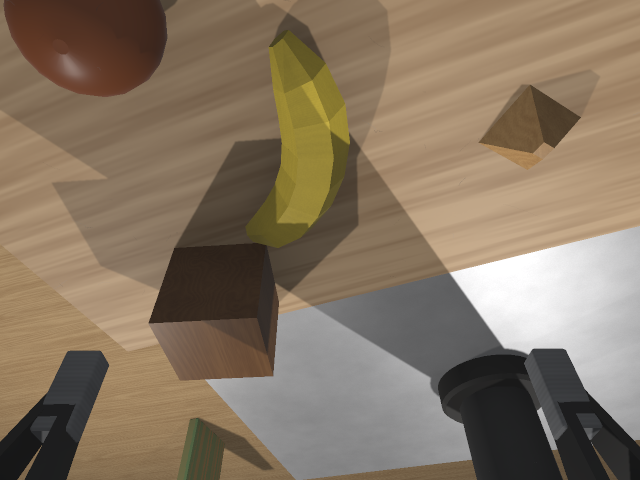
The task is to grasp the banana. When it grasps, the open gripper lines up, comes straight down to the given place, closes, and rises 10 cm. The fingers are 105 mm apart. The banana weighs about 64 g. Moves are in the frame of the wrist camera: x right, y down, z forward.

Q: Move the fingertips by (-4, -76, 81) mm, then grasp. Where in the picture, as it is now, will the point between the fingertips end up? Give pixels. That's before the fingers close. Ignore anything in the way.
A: (309, 132)

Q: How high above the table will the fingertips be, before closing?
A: 32 mm

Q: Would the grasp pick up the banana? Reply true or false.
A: false

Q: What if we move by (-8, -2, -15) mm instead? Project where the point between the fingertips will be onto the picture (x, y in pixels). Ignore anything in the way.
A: (280, 367)

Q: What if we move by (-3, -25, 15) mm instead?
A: (305, 255)
